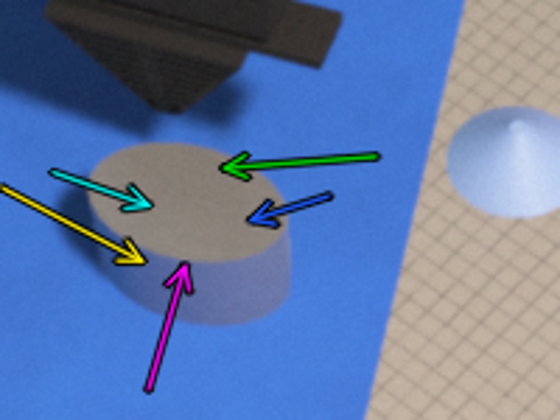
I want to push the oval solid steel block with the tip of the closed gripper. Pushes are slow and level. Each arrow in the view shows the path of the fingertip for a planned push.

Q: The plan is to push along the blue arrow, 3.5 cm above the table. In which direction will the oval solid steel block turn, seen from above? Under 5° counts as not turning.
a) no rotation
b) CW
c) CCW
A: b
